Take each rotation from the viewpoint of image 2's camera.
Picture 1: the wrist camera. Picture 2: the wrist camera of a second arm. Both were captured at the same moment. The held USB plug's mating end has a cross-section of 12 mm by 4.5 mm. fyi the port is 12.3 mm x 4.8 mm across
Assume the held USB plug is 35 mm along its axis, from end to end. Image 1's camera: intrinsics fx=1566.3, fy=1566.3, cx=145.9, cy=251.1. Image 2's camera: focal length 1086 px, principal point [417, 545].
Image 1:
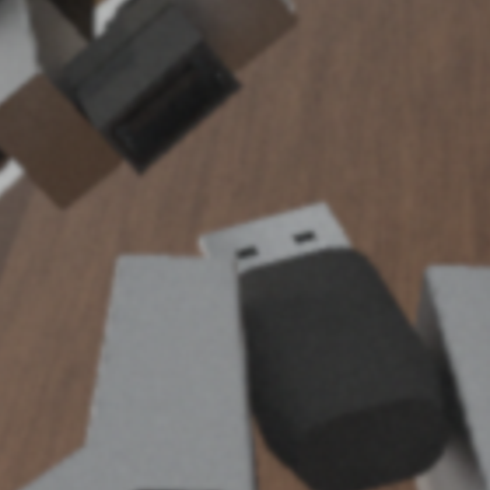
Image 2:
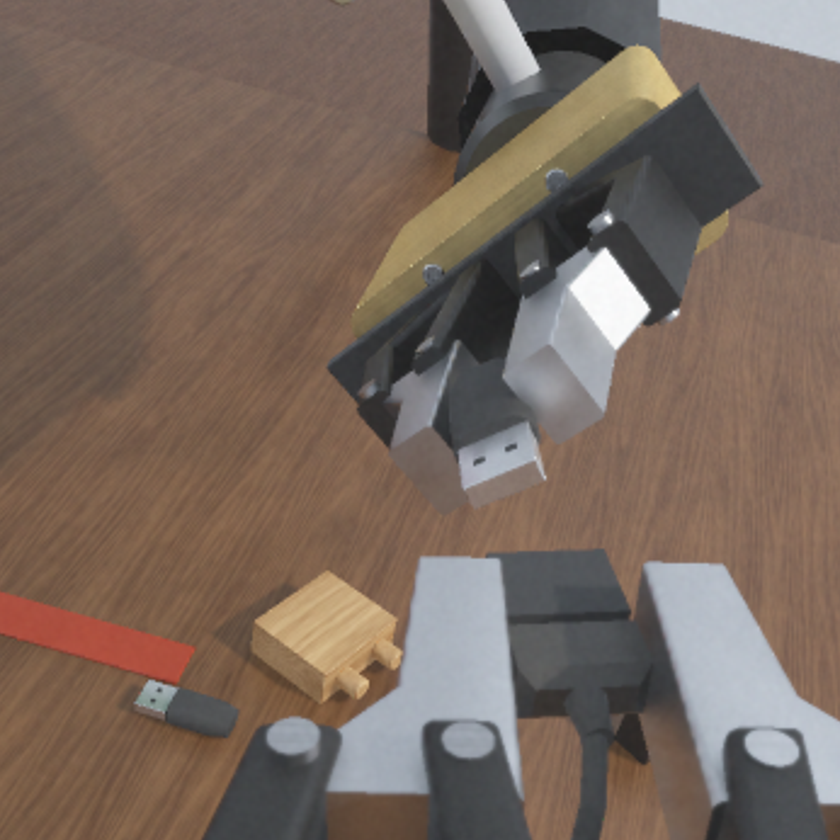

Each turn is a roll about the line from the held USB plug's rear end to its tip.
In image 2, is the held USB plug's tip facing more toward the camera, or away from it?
toward
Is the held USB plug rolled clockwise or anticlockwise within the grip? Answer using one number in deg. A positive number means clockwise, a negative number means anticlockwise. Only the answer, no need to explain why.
15
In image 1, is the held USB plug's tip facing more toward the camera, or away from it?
away
